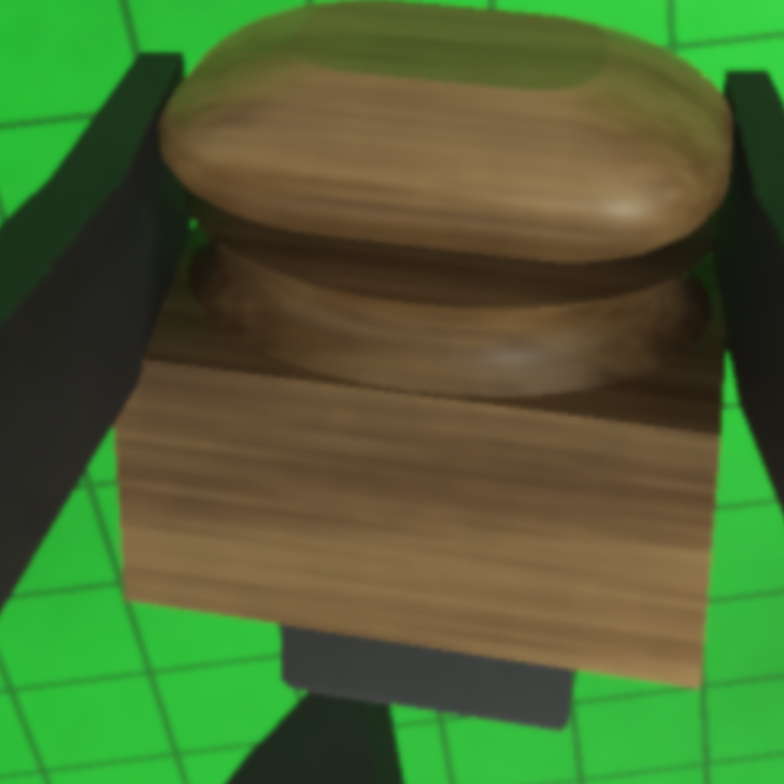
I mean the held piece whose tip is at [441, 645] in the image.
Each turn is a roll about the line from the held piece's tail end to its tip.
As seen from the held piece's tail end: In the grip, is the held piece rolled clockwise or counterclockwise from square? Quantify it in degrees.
clockwise, 9°
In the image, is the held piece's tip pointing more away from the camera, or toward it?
away
